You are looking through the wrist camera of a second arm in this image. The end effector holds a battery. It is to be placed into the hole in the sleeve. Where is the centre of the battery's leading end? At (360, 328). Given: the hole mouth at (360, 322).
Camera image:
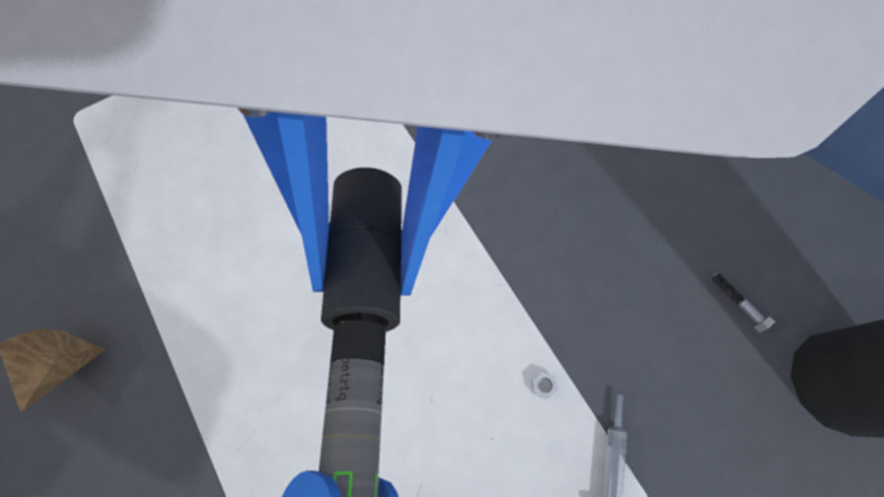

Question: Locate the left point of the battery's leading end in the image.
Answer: (333, 327)
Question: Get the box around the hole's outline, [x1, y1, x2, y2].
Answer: [332, 312, 388, 331]
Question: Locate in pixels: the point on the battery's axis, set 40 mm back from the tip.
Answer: (347, 490)
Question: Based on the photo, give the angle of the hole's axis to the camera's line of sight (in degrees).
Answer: 70°
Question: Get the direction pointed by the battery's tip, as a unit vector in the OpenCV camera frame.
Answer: [-0.01, -0.87, 0.49]
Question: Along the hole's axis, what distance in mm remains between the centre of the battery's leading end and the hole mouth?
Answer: 3 mm
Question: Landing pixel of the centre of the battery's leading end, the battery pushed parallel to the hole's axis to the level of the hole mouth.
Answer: (360, 319)
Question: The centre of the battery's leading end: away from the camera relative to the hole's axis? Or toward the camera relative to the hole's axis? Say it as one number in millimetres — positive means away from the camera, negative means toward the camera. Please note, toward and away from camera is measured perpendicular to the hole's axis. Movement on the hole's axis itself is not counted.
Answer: -2
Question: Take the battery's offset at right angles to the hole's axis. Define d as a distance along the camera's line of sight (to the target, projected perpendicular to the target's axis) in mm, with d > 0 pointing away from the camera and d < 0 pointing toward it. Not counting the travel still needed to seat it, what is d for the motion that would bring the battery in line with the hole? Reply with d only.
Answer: 2
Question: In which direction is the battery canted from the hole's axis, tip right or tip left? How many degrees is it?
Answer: Right, 1°
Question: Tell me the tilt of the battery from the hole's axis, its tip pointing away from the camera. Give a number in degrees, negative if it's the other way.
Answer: 1
